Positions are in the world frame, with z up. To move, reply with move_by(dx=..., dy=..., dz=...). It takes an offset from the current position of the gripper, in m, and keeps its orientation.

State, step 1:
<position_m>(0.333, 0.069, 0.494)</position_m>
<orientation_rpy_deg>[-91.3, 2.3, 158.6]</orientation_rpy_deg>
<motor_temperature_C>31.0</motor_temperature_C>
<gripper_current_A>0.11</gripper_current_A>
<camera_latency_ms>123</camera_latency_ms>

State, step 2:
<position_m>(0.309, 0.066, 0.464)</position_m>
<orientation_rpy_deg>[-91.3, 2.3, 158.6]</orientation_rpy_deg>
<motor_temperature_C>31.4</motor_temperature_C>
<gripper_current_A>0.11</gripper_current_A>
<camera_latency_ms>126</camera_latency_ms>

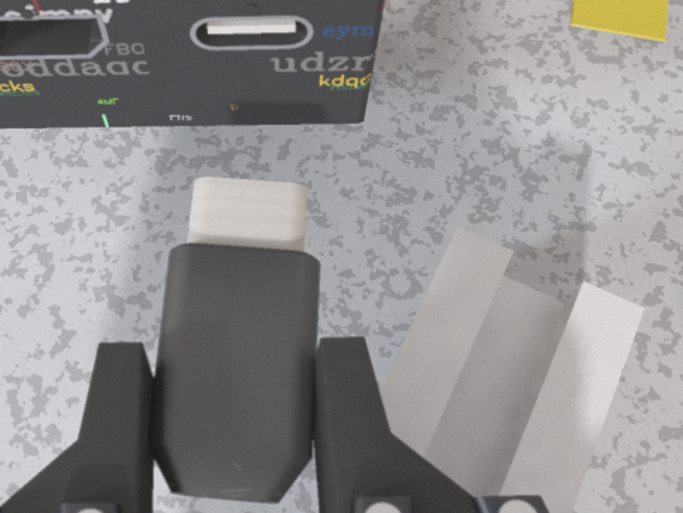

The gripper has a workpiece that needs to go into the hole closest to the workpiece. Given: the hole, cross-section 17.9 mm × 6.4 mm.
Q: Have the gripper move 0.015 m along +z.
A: move_by(dx=0.000, dy=0.000, dz=0.015)

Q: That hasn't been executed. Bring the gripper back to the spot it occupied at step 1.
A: move_by(dx=0.024, dy=0.003, dz=0.030)

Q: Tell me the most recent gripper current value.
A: 0.11 A
